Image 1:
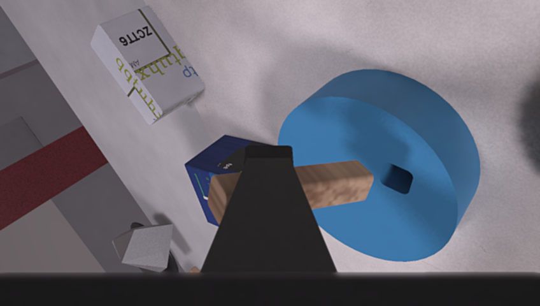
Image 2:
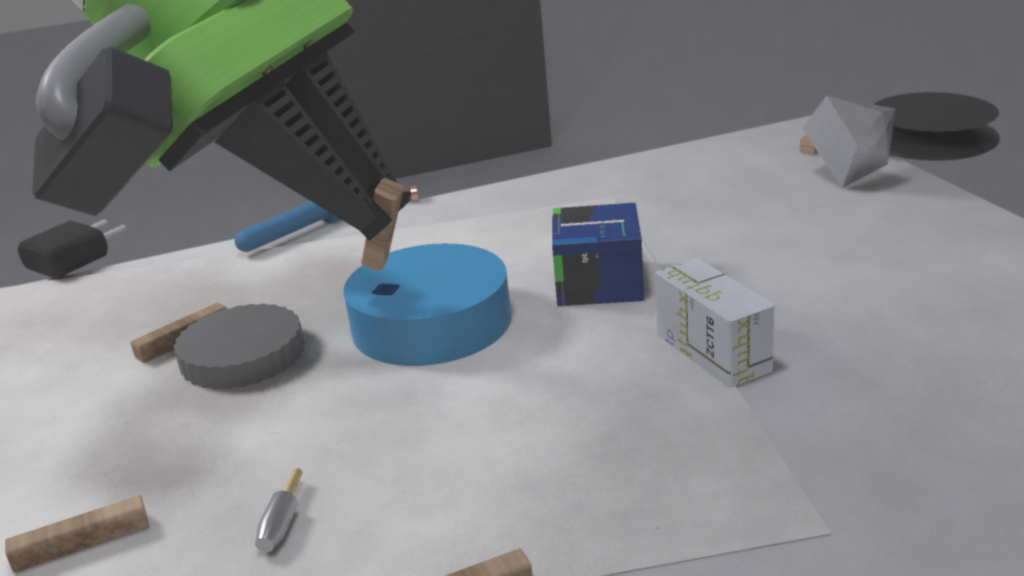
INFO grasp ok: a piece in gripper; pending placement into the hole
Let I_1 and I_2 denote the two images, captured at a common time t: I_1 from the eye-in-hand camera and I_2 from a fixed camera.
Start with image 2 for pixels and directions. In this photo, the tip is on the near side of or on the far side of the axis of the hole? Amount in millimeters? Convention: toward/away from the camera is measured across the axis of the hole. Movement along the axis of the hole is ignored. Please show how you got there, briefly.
Image 2: tip at (374, 261), hole at (386, 289)
Image 1: tip at (360, 180), hole at (395, 178)
Let g be the gap along the axis, d the offset away from image 2's camera, and s the offset to the right in image 2
s ≈ -3.0 mm
In image 2 it looks 13.4 mm out along the axis: 0.89 g + 0.45 d = 13.4
In image 1 it looks -8.2 mm across the axis (right is positive): 0.7 d - 0.71 s = -8.2
Solving: g = 22.5 mm, d = -14.8 mm
Answer: 14.8 mm to the near side
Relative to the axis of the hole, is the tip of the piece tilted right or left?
Left
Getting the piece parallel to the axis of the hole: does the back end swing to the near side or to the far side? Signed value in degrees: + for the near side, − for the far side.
-28
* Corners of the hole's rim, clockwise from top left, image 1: (384, 160), (414, 173), (407, 196), (378, 182)
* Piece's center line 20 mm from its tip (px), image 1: (307, 187)
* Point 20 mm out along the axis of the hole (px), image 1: (369, 212)
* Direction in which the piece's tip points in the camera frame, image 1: [0.87, -0.07, 0.49]
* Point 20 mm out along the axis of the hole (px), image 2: (379, 251)
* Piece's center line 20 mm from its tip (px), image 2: (380, 232)
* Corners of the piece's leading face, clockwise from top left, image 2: (368, 249), (389, 258), (380, 273), (359, 264)
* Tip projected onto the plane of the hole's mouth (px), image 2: (382, 304)
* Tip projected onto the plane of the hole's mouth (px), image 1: (391, 143)
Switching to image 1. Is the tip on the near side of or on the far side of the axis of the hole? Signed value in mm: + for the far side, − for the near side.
-12.2
